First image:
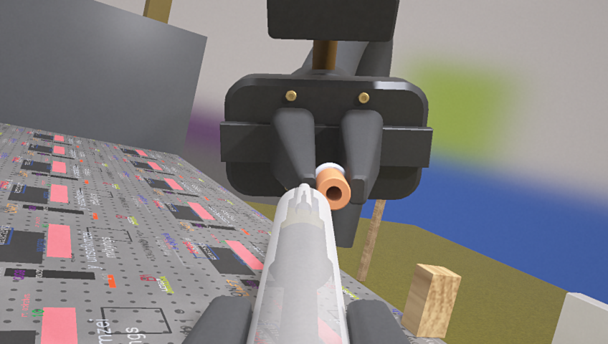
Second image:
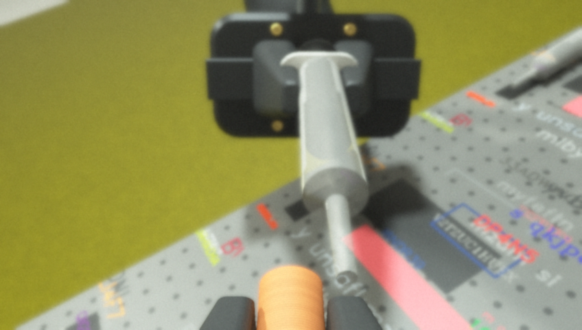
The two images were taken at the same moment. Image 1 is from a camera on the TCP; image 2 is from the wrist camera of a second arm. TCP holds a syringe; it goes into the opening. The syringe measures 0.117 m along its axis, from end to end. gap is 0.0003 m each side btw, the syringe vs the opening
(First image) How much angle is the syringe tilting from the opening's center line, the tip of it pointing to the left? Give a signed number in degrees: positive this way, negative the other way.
-1

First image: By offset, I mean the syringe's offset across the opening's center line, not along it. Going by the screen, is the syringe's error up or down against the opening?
The error is up on the screen.

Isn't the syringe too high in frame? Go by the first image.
Yes

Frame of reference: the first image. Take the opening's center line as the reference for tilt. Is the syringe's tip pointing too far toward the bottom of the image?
No
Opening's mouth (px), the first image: [333, 194]
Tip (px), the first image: [304, 188]
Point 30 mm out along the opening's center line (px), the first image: [341, 215]
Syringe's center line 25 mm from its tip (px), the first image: [303, 213]
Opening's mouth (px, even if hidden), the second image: [290, 285]
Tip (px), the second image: [346, 278]
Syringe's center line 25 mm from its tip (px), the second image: [335, 195]
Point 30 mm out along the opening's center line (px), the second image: [290, 178]
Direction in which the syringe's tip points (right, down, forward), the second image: [-0.01, 0.53, -0.85]
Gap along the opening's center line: 0.3 mm
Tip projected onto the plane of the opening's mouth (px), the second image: [347, 279]
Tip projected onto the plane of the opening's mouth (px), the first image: [304, 188]

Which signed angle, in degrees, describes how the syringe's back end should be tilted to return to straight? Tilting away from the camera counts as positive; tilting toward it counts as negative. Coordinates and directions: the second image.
-5°
